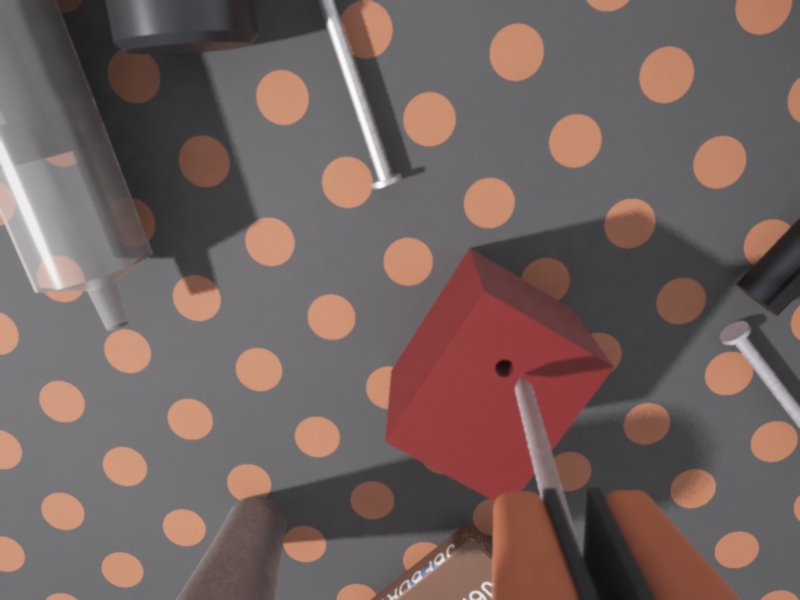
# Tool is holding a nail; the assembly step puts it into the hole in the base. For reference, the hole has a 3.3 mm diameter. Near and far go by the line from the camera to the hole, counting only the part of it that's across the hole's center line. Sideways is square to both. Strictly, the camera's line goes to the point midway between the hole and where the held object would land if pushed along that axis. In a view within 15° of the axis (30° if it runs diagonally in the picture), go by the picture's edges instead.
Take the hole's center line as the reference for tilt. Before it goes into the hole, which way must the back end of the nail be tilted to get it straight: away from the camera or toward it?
The back end must be tilted 2° toward the camera.
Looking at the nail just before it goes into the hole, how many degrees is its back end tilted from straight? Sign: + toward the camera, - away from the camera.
-2°
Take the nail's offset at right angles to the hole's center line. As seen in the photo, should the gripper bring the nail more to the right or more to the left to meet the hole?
It should bring it more to the left.
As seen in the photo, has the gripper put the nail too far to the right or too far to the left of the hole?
It has put it too far to the right.
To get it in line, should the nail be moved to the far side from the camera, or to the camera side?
To the camera side, 2 mm.
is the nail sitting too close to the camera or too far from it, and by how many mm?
too far from the camera, 2 mm
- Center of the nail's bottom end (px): (520, 377)
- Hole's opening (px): (504, 368)
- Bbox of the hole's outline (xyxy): [494, 359, 514, 377]
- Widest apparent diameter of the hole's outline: 19 px
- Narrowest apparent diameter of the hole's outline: 18 px
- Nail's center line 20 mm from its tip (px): (537, 441)
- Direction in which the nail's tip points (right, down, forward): [0.05, -0.34, 0.94]
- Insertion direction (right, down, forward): [0.02, -0.29, 0.96]
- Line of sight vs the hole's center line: 24°
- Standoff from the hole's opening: 1 mm
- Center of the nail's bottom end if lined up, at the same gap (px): (505, 370)
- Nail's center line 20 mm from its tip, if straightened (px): (542, 435)
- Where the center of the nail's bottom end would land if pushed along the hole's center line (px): (519, 374)
